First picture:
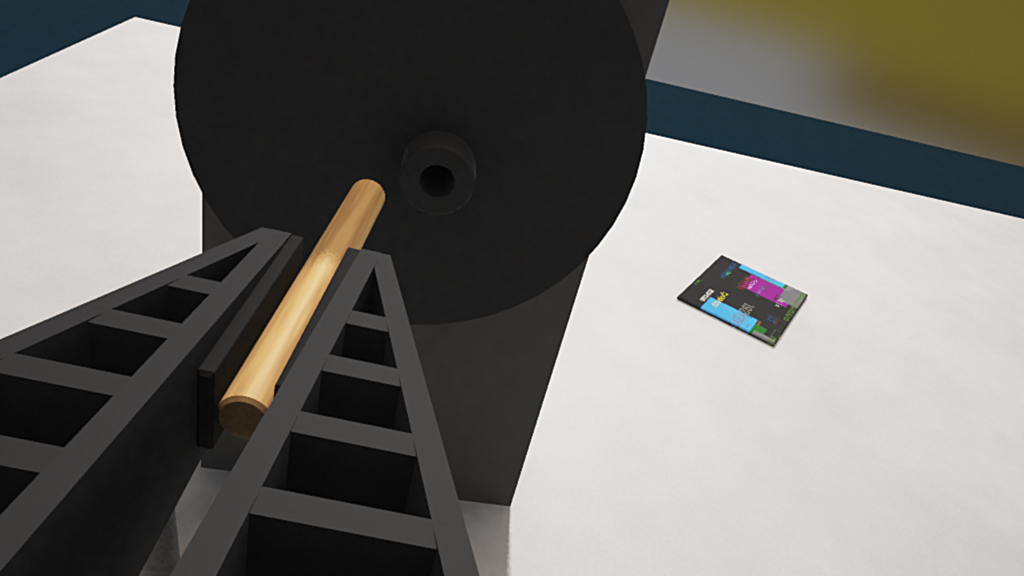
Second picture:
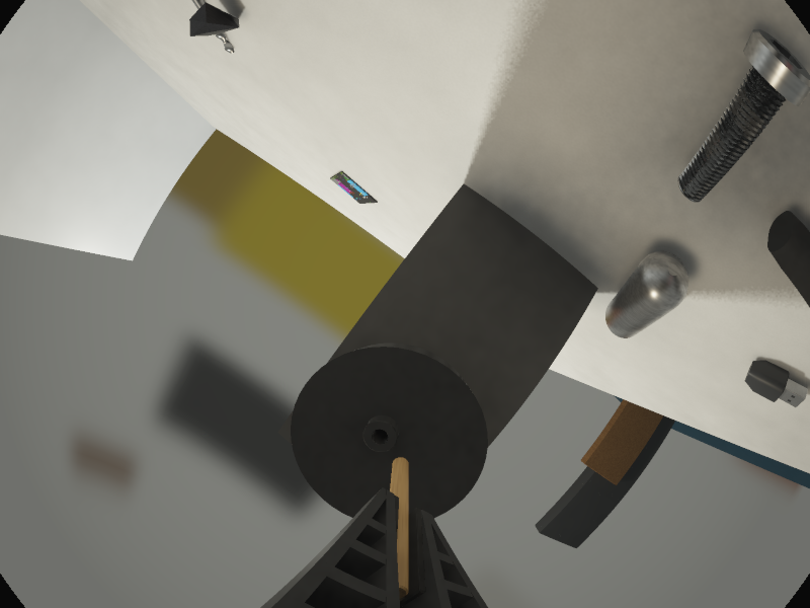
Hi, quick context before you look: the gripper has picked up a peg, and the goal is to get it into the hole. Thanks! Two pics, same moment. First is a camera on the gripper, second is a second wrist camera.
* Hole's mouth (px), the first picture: (437, 181)
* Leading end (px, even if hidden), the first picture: (368, 194)
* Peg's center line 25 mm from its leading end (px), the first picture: (327, 268)
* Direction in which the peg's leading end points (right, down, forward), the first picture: [0.05, -0.50, 0.87]
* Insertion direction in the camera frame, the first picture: [-0.03, -0.53, 0.85]
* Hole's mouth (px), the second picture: (379, 436)
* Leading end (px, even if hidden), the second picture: (400, 463)
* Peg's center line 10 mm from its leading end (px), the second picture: (399, 478)
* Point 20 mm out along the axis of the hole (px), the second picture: (370, 458)
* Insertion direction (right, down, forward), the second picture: [0.07, 0.07, 0.99]
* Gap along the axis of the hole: 9.5 mm
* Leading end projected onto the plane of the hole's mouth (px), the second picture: (402, 452)
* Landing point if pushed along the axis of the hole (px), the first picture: (375, 171)
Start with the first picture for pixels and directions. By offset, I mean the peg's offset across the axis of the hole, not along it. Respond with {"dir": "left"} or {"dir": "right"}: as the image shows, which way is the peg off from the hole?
{"dir": "left"}
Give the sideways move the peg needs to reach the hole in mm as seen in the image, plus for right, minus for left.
+10.7 mm
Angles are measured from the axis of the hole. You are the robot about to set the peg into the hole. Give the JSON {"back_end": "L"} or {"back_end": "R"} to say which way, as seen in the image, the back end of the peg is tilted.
{"back_end": "L"}
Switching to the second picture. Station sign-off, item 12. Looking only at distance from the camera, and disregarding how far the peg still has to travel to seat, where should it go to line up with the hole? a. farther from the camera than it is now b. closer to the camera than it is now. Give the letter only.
b
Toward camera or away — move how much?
3.6 mm toward the camera.
